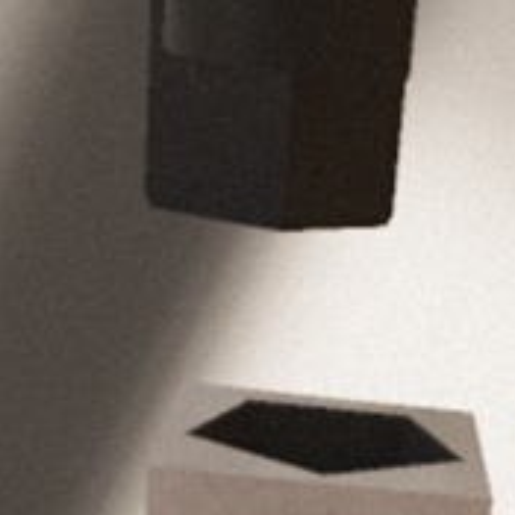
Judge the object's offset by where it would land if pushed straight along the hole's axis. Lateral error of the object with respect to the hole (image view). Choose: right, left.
Left
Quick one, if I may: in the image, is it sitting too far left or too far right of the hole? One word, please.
left
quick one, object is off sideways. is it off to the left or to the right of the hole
to the left
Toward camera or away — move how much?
5.9 mm toward the camera.
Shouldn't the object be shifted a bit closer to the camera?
Yes
